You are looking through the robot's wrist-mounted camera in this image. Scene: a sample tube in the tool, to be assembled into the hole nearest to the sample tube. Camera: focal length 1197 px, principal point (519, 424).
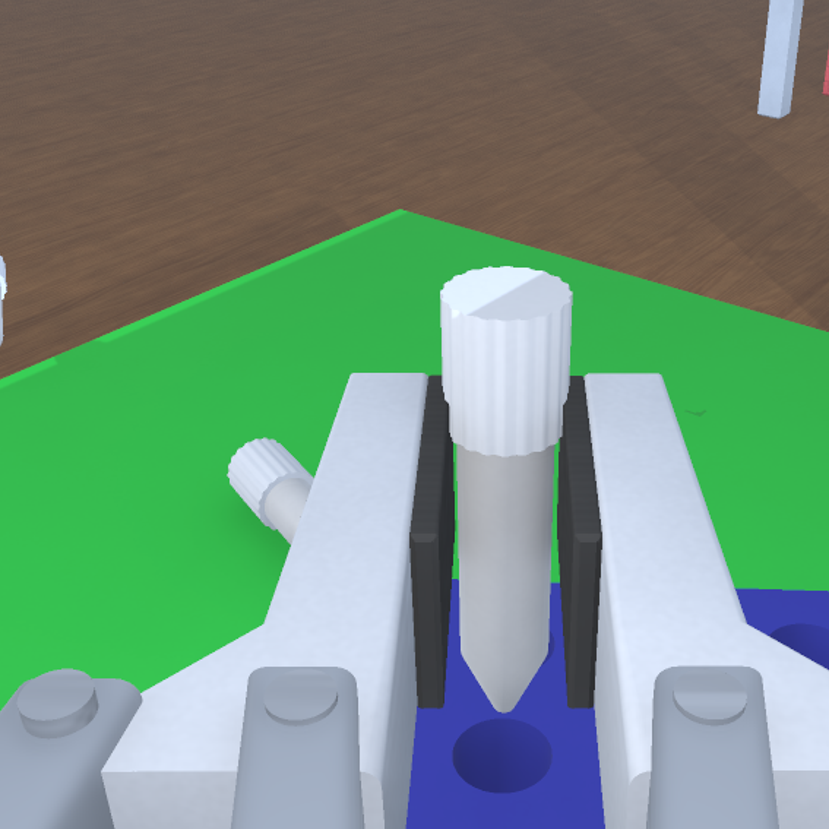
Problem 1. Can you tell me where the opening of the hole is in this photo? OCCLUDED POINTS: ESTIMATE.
(502, 754)
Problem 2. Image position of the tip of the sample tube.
(504, 704)
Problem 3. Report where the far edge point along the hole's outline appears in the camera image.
(502, 718)
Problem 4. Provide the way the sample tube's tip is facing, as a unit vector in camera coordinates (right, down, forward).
[-0.01, 0.86, 0.51]
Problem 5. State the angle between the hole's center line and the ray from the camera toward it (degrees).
44 deg
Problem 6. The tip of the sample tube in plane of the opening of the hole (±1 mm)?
No
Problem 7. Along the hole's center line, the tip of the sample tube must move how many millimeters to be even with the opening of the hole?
7.9 mm
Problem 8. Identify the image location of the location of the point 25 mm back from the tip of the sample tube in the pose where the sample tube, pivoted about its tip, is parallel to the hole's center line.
(504, 523)
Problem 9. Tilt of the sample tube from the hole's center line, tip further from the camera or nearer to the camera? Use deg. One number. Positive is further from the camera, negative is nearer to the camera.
0
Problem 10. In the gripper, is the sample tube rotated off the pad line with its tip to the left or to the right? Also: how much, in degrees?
0 deg
